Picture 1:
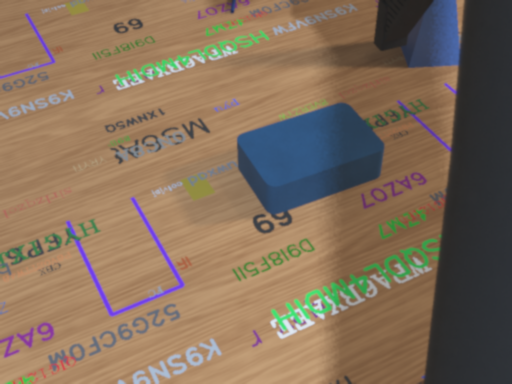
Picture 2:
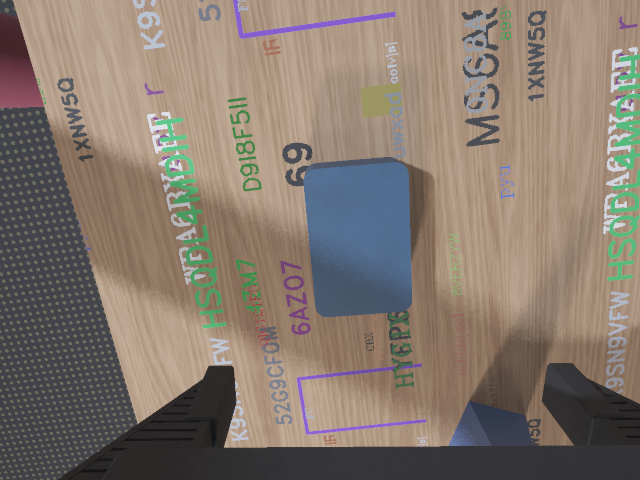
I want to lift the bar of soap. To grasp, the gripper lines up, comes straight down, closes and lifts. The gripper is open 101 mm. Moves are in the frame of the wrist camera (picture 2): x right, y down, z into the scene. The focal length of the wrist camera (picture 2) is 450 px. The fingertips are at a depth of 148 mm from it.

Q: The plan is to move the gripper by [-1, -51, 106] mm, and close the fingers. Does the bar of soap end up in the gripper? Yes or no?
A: Yes

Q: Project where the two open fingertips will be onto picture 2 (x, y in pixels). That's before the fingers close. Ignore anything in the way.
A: [268, 233] and [447, 231]
